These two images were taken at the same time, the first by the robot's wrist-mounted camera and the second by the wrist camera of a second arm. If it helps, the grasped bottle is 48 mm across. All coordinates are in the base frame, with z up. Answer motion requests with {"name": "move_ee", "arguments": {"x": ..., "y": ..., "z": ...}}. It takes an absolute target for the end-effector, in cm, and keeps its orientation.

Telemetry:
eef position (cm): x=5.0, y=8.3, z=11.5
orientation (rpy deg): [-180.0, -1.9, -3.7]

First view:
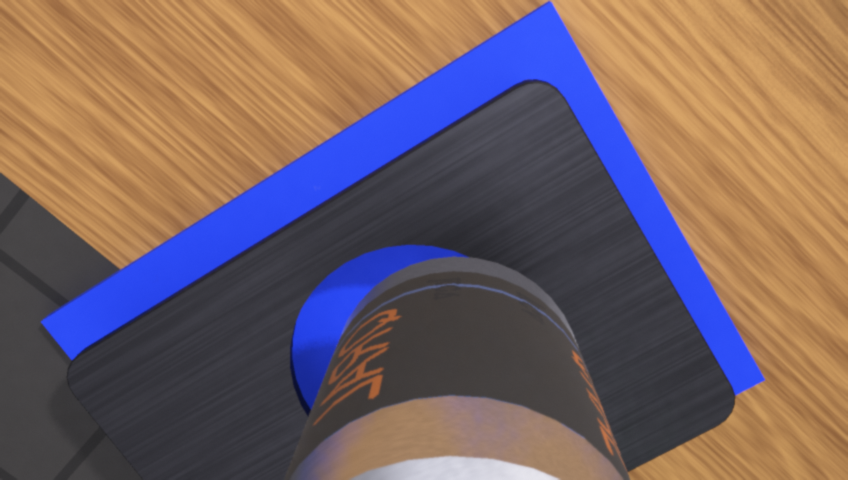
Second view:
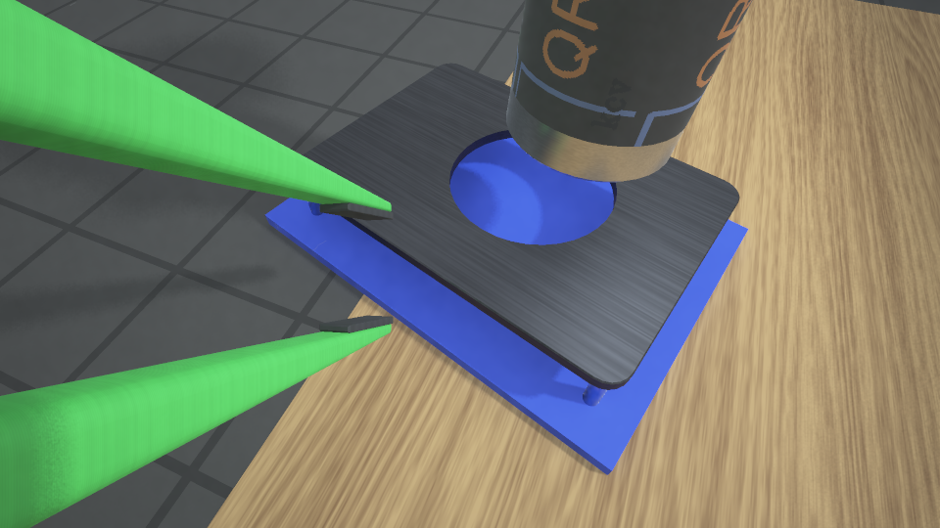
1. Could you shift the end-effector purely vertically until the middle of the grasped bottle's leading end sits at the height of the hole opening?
{"name": "move_ee", "arguments": {"x": 5.0, "y": 8.3, "z": 9.1}}
